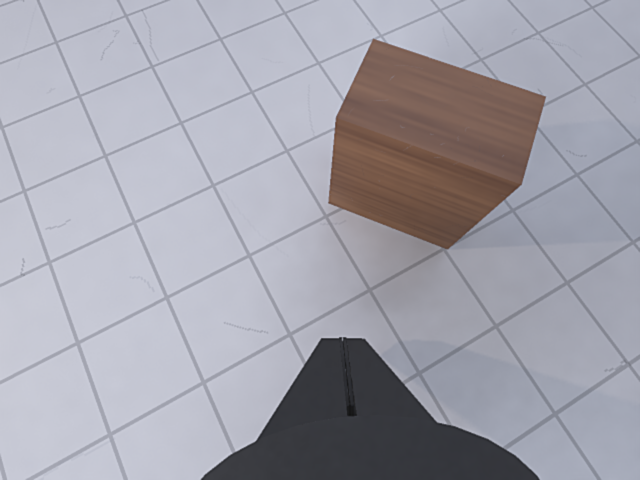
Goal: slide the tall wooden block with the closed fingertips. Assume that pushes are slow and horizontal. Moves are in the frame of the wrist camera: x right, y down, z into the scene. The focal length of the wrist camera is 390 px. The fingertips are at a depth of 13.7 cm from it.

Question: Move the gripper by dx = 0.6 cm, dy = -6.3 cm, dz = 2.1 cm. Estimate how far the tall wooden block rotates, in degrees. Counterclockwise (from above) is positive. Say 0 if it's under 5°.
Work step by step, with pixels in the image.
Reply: The push goes from (342, 345) to (353, 176).
In the image, it goes mostly up.
The center of mass is at (416, 160). Projected to the push's height, it's at (406, 180).
The push's line passes left of the center of mass.
Pushing up, left of the center of mass, turns it clockwise.
Answer: -22
